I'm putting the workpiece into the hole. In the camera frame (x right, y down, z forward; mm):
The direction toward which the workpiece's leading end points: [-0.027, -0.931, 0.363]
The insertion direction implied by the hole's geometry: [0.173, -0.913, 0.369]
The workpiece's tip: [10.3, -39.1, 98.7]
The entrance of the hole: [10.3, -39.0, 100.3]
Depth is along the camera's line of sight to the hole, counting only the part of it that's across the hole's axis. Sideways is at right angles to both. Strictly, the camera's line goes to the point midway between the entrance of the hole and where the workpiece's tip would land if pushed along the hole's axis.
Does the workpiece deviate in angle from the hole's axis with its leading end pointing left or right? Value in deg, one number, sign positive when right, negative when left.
-12
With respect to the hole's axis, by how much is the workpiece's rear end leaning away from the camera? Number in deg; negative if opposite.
0
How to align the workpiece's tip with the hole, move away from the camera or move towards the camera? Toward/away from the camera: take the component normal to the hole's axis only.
Away
